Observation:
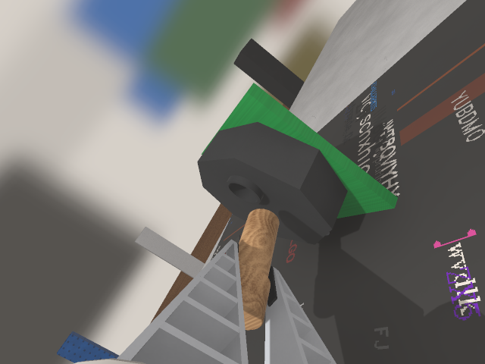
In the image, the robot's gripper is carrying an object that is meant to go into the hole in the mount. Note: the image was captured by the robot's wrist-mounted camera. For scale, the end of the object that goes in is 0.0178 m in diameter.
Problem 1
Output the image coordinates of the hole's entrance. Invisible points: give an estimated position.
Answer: (242, 193)

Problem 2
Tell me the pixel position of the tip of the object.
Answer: (264, 218)

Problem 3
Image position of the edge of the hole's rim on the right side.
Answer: (257, 201)

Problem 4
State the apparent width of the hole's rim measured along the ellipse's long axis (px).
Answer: 33

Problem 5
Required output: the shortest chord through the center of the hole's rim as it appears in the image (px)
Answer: 12

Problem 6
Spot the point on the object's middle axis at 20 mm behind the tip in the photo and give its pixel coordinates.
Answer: (256, 245)

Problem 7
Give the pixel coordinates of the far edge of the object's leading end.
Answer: (260, 226)

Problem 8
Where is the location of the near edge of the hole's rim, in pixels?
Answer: (245, 187)

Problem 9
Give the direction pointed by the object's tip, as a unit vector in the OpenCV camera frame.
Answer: [0.25, -0.59, 0.77]

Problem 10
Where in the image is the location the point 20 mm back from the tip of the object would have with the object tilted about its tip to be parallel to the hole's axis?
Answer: (247, 249)

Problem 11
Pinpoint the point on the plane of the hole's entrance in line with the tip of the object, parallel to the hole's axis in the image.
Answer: (269, 209)

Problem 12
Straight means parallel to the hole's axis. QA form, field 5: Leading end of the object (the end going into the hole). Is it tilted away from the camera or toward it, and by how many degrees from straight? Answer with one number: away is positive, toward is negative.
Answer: 27.0°

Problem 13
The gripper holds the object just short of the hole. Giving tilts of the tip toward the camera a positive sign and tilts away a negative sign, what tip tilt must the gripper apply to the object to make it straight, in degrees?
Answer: +27.0°

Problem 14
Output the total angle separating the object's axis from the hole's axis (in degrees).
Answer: 27.9
